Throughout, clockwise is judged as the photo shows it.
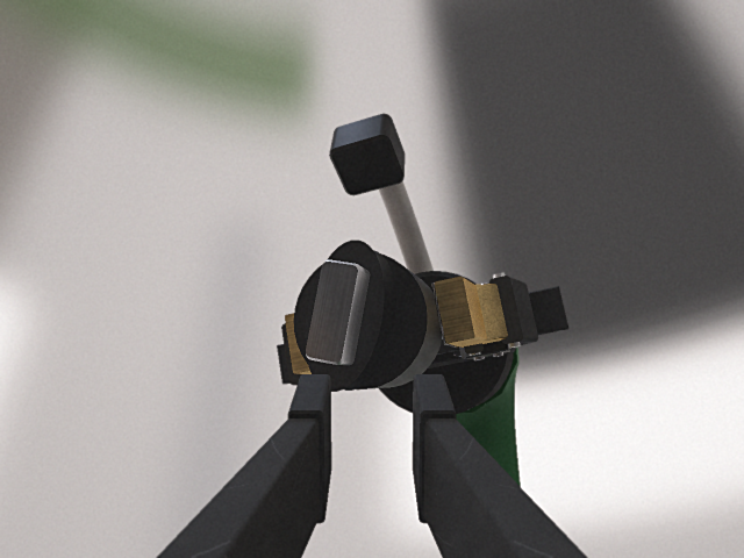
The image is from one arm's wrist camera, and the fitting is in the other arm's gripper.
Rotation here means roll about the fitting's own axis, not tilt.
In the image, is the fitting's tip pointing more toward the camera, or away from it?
Toward

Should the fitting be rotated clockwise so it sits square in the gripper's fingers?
No
